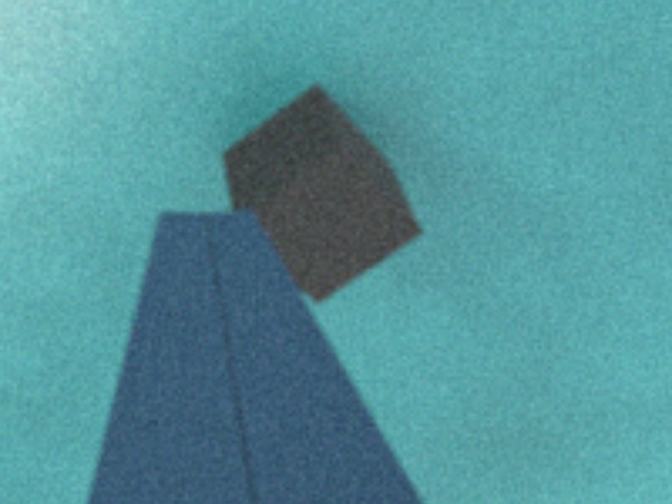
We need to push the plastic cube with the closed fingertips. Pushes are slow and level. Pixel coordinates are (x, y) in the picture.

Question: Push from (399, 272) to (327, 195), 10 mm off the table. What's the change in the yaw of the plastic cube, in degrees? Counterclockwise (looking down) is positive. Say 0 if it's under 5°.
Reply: 0
